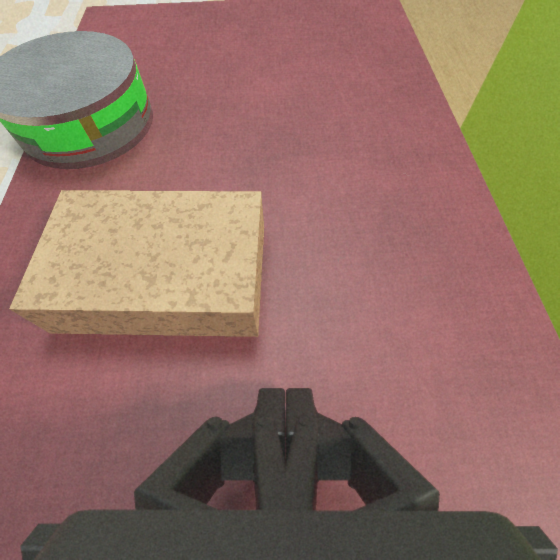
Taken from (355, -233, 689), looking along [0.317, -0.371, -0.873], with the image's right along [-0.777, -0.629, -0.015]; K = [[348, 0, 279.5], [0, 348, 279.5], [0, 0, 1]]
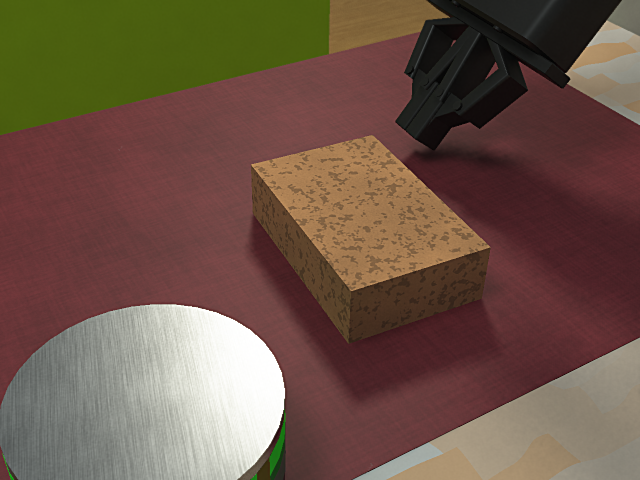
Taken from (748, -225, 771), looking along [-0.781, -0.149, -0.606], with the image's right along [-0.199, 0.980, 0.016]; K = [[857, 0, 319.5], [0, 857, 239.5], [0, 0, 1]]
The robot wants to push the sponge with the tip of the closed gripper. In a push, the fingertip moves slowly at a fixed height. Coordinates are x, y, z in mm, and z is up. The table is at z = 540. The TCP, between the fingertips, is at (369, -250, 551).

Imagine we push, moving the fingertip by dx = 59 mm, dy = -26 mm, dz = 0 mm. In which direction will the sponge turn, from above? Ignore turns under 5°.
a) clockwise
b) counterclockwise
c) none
b
